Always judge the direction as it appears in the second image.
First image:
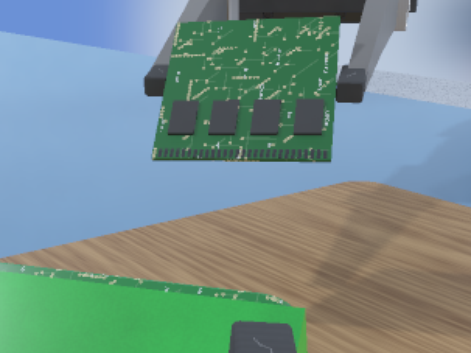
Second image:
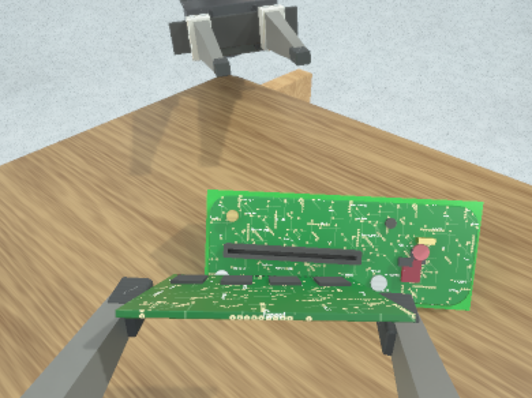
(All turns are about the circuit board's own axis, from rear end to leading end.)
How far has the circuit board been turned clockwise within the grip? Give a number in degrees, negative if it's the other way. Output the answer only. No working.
-2

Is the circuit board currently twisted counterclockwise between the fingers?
yes
